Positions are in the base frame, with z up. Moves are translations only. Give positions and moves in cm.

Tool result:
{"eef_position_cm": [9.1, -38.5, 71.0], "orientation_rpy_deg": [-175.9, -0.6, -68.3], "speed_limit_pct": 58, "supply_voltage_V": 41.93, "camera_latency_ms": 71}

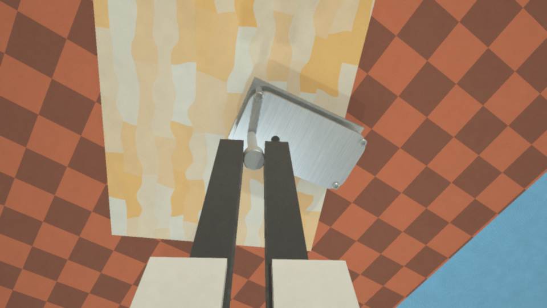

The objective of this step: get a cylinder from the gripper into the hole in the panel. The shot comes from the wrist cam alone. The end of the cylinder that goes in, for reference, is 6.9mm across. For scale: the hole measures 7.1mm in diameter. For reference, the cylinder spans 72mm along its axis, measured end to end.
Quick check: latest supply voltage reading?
41.93 V
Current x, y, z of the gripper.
[9.1, -38.5, 71.0]
